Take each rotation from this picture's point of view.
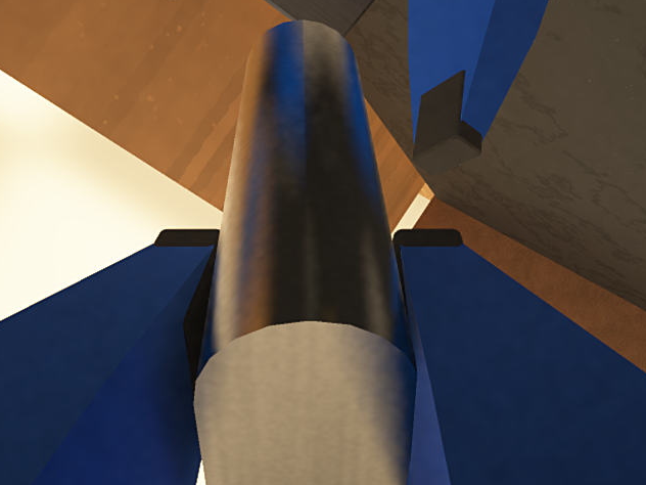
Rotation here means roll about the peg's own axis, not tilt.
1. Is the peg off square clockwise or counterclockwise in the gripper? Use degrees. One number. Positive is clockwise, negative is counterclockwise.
3
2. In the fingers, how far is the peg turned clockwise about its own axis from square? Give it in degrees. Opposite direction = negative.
3
